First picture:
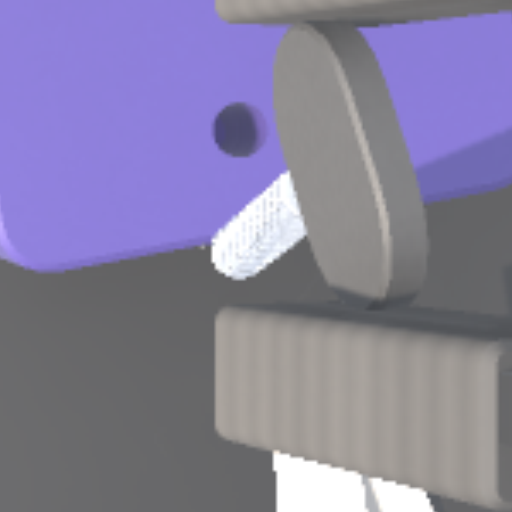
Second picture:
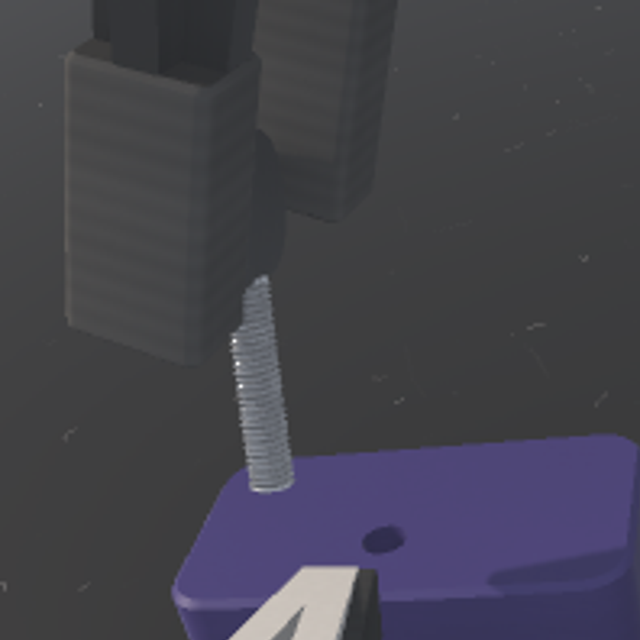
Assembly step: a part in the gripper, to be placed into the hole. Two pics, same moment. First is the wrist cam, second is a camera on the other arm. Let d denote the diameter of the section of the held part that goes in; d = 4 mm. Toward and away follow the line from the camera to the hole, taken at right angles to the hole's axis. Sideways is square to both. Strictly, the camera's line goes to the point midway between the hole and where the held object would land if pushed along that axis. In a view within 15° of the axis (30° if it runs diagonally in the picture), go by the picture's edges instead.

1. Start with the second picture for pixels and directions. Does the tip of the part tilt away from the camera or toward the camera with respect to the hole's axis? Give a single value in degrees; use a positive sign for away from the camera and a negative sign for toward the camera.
-13
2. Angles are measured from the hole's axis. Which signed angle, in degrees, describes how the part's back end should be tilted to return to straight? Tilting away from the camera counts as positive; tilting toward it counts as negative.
-13°
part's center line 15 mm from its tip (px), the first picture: (299, 201)
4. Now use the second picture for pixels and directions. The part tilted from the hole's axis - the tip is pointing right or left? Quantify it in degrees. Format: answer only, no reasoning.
9° left
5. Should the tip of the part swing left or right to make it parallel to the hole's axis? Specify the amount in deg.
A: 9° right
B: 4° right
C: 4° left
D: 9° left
A
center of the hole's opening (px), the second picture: (384, 539)
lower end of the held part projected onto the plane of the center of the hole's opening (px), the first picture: (193, 244)
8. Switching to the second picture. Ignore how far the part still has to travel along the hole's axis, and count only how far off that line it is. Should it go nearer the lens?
No
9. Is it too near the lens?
Yes
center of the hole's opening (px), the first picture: (240, 130)
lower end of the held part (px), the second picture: (272, 485)
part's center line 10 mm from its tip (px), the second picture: (257, 371)
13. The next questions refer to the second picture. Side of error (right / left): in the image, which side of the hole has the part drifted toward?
Left
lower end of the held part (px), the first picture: (236, 252)
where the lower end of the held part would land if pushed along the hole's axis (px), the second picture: (309, 598)
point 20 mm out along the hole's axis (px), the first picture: (322, 123)
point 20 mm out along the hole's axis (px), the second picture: (333, 353)
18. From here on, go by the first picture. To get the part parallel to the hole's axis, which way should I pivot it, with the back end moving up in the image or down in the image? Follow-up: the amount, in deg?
16° down
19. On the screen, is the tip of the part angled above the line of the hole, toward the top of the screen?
No
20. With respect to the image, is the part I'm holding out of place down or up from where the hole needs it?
down
